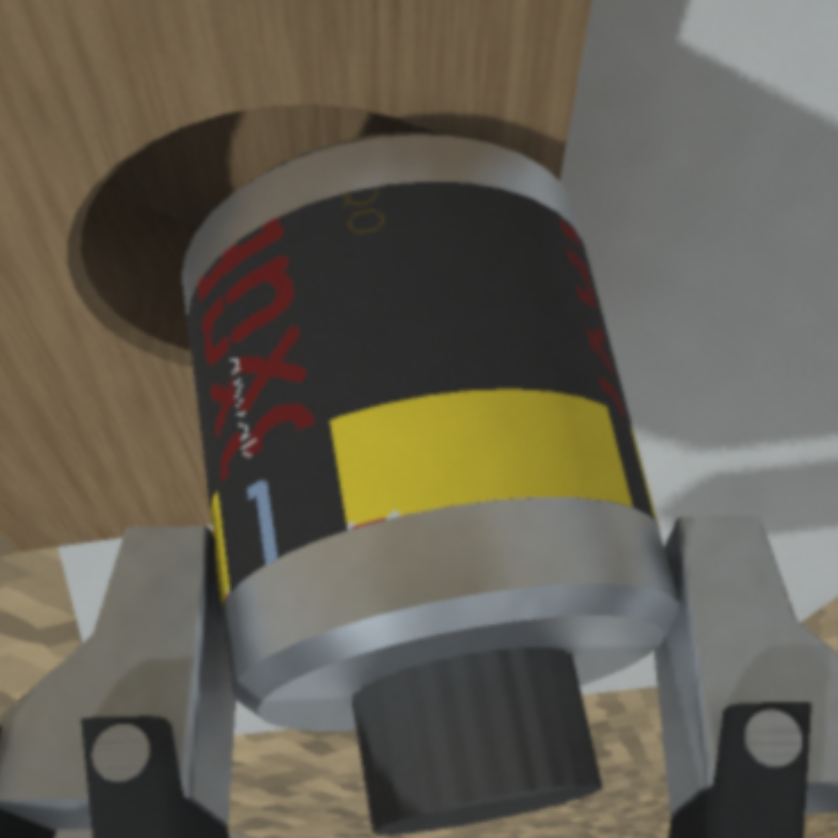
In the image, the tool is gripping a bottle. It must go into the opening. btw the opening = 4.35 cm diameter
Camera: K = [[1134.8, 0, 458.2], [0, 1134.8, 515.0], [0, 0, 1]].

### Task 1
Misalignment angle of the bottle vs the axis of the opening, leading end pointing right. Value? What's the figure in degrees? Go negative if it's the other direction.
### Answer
-1
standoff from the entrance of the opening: 1 mm
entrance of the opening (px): [293, 263]
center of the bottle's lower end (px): [381, 252]
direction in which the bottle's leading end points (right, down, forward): [-0.19, -0.92, 0.34]

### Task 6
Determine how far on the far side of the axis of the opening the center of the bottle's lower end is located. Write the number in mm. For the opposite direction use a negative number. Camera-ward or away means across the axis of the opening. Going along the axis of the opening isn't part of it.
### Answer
-1
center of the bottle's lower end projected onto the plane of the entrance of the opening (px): [379, 243]

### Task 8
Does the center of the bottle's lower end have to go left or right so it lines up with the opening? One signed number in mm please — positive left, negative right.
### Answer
+9

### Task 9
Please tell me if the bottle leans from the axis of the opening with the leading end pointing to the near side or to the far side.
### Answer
near side
